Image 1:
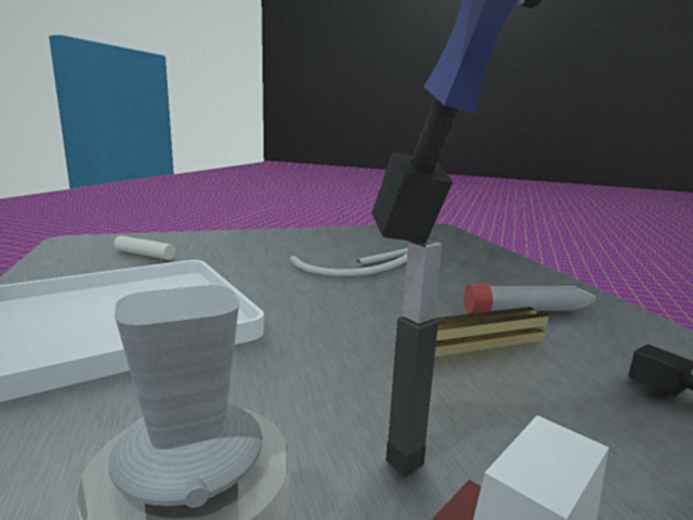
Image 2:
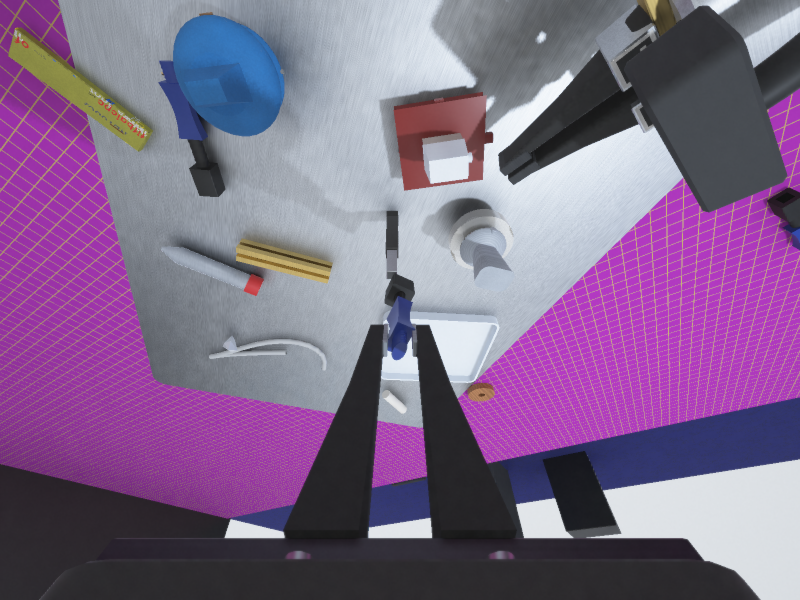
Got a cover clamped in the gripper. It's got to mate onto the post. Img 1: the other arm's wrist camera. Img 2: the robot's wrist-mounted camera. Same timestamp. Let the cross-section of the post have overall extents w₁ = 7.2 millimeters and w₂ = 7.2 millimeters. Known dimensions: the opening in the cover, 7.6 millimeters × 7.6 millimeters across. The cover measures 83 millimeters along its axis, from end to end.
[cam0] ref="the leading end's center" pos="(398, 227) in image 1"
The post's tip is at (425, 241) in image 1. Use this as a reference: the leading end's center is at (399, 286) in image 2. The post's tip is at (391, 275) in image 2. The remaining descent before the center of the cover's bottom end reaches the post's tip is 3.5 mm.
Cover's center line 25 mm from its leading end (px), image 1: (427, 153)
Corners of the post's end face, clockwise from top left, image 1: (410, 240), (424, 238), (439, 242), (425, 245)
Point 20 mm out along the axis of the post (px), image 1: (431, 175)
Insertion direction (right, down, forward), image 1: [-0.04, 0.96, 0.29]
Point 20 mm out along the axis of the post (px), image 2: (391, 295)
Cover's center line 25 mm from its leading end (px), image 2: (399, 300)
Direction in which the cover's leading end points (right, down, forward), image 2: [0.00, -0.38, 0.93]
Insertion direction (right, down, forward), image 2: [-0.01, -0.68, 0.73]
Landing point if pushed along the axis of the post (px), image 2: (399, 283)
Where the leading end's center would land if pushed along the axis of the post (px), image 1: (397, 238)

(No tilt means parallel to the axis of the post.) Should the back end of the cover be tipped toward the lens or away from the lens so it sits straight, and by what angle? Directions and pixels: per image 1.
Away from the lens, 14°

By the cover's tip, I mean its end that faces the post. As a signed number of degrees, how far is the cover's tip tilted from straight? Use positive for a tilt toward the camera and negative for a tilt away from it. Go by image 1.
-14°

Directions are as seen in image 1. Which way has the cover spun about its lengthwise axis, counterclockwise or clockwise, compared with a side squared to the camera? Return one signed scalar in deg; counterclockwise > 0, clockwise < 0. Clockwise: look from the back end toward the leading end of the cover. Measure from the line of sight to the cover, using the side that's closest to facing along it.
+27

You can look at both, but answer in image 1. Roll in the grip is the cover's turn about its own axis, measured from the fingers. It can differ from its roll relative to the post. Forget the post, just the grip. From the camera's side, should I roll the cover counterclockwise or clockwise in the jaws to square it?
counterclockwise

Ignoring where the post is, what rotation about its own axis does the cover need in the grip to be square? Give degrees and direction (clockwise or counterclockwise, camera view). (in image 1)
25° counterclockwise

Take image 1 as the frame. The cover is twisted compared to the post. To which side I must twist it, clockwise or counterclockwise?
Counterclockwise

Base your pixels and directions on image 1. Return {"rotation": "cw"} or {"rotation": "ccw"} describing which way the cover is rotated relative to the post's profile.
{"rotation": "cw"}

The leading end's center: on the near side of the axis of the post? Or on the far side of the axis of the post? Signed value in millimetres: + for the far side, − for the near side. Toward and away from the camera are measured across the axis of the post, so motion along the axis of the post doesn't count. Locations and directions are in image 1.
+0.7

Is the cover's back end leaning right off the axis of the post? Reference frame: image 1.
Yes

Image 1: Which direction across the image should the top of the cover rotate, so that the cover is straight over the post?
Left

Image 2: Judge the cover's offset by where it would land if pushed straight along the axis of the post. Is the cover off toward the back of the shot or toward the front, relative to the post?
Toward the back

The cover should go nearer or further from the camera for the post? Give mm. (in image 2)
Nearer, 6.8 mm.
